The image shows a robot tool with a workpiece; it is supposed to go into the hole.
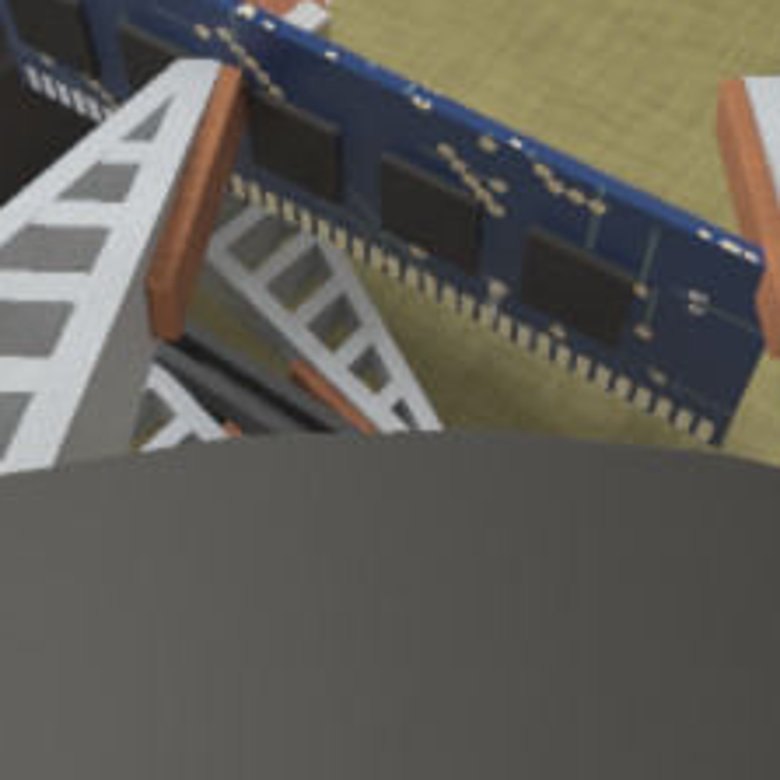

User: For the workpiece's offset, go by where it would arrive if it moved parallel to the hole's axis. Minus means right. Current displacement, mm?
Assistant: 6.2 mm

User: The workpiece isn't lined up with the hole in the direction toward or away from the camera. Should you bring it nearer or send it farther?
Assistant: Nearer

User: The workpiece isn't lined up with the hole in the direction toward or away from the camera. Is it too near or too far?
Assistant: Too far

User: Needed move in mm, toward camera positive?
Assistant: 3.8 mm

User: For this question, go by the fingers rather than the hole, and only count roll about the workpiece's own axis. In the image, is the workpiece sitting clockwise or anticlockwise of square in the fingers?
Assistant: clockwise

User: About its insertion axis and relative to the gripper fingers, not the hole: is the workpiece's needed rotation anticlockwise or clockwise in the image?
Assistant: anticlockwise

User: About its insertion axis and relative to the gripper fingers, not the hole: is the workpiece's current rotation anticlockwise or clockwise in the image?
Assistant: clockwise

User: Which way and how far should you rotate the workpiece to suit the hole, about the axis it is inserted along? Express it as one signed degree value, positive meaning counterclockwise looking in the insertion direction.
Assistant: -3°
